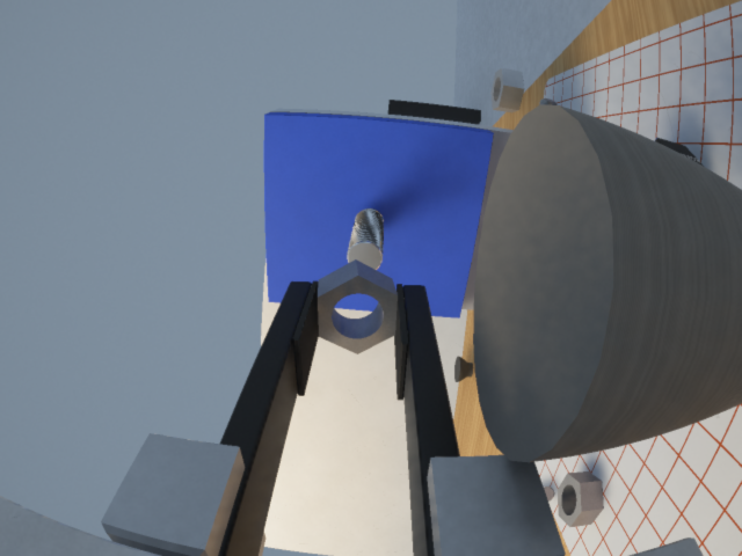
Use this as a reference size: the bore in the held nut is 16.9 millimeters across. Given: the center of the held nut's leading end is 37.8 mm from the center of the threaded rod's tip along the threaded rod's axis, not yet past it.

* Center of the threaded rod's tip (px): (364, 258)
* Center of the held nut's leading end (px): (355, 297)
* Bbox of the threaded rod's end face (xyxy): [348, 242, 381, 272]
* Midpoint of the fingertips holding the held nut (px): (357, 308)
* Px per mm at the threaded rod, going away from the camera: 2.1
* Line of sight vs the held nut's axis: 27 degrees
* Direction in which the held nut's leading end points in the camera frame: [-0.10, -0.40, 0.91]
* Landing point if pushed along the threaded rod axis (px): (361, 253)
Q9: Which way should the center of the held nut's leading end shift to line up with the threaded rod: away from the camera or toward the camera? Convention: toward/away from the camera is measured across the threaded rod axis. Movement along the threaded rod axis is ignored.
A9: Away
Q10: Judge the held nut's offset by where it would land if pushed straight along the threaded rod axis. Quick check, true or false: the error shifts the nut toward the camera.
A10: True
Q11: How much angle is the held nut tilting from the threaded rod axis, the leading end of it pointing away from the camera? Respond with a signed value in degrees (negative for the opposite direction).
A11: 5
